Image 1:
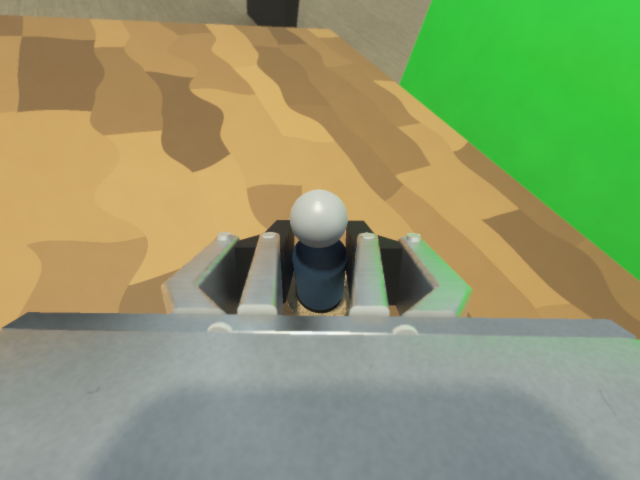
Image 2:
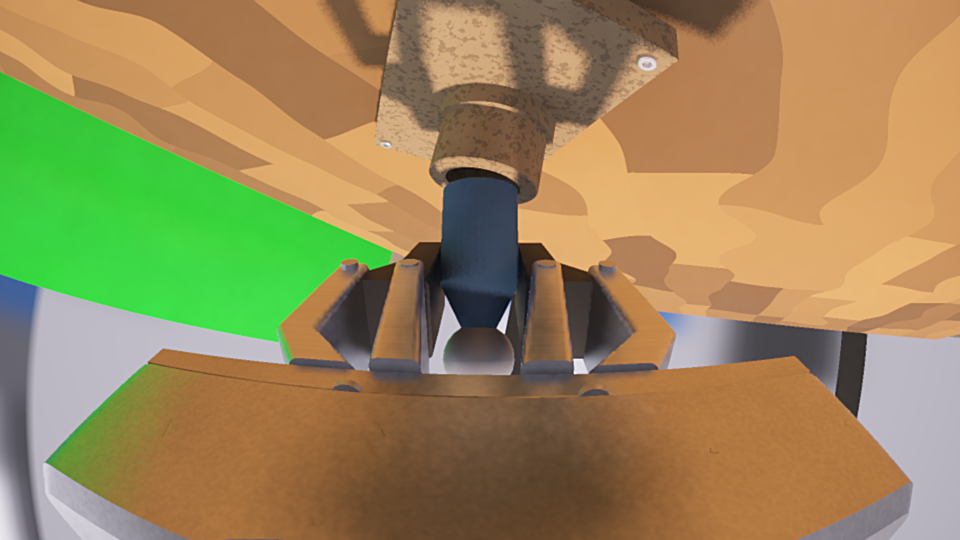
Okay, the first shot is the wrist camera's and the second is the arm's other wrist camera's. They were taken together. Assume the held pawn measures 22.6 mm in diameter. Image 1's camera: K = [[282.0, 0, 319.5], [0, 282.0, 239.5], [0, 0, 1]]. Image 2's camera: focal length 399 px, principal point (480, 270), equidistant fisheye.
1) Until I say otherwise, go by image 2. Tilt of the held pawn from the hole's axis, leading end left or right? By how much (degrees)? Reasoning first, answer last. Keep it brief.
Leading end at (480, 190)
50 mm back along its center line: (478, 359)
If it were straight, that would be at (444, 355)
The difference has a component of 34.3 px right
At about 3.53 px/mm, that's 34.3 / 3.53 = 9.7 mm
Its back end leans asin(9.7 / 50) = 11° that way, so its leading end points left
=> left, 11°
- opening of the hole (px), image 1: (318, 291)
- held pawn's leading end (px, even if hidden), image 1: (320, 288)
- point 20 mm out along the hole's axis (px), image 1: (327, 269)
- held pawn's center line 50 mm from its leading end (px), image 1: (318, 218)
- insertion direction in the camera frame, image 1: [-0.18, 0.60, 0.78]
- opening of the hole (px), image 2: (482, 184)
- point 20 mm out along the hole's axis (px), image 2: (468, 246)
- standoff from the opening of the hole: 2.2 mm
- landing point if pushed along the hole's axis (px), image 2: (481, 184)
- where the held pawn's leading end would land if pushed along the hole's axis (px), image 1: (319, 291)
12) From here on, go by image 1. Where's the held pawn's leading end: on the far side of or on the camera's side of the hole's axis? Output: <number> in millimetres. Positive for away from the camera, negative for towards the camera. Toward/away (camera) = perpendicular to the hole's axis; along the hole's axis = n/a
0.1
